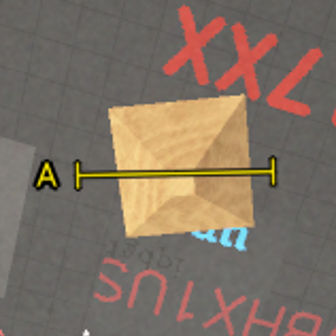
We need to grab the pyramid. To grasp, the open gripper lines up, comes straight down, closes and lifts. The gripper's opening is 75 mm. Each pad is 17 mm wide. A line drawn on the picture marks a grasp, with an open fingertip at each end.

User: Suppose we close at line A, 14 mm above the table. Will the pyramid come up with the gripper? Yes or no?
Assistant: No
